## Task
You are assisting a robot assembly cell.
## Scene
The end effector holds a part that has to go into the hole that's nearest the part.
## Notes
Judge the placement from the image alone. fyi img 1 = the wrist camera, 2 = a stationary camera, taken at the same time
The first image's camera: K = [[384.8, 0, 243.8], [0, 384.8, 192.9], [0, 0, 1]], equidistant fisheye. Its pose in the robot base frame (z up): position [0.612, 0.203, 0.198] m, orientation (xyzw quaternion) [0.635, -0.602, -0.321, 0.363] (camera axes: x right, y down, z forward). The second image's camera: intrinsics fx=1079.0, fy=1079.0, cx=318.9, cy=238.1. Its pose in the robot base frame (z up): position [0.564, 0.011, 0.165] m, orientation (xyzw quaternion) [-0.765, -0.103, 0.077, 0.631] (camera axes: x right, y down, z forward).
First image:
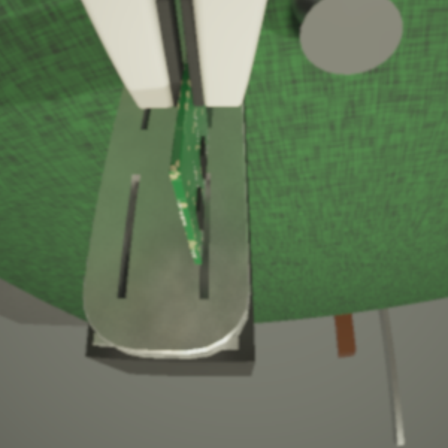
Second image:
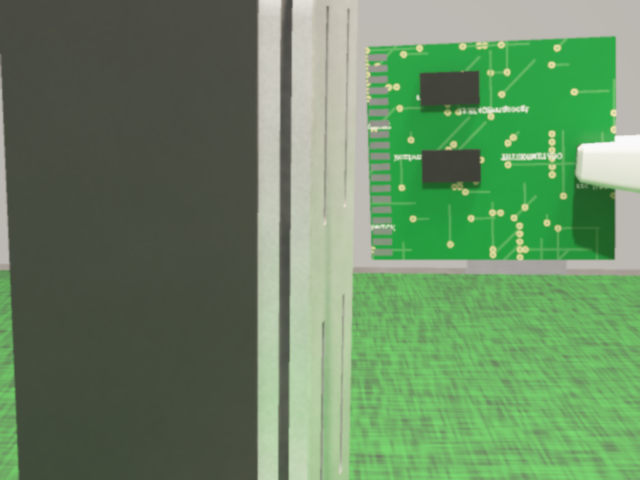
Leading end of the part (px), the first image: (202, 196)
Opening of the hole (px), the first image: (205, 231)
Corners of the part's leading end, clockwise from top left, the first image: (203, 138), (208, 139), (201, 264), (195, 264)
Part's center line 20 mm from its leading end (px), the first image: (196, 155)
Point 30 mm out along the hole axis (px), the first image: (194, 169)
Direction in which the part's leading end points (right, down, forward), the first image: [-0.02, 0.48, 0.88]
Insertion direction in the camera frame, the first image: [-0.01, 0.53, 0.85]
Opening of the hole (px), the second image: (326, 117)
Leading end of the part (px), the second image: (369, 154)
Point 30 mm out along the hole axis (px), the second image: (489, 122)
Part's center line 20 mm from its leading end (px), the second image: (477, 152)
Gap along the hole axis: 8.1 mm
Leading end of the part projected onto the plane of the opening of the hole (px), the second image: (326, 153)
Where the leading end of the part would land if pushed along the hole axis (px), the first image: (204, 210)
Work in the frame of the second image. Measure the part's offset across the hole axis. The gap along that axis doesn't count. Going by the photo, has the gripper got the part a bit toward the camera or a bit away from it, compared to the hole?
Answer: A bit away from the camera, 0.9 mm.
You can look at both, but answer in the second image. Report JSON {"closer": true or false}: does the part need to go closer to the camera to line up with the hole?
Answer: {"closer": true}
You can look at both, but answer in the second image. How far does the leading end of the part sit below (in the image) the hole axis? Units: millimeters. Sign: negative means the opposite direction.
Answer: 6.7
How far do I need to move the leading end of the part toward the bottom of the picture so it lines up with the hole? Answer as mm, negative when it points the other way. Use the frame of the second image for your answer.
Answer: -6.7
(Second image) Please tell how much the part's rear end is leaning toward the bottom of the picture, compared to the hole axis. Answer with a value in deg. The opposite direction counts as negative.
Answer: -3
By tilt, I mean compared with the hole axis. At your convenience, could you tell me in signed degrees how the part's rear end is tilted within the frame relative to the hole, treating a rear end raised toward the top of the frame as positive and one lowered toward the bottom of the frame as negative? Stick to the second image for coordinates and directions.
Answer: +3°
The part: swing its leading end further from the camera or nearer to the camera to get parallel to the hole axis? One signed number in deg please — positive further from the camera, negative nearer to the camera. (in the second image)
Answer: -1
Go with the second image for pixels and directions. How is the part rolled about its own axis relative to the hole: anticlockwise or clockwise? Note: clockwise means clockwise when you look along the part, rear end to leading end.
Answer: Clockwise
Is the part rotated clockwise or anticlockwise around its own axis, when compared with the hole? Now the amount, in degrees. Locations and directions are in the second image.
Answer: 2° clockwise
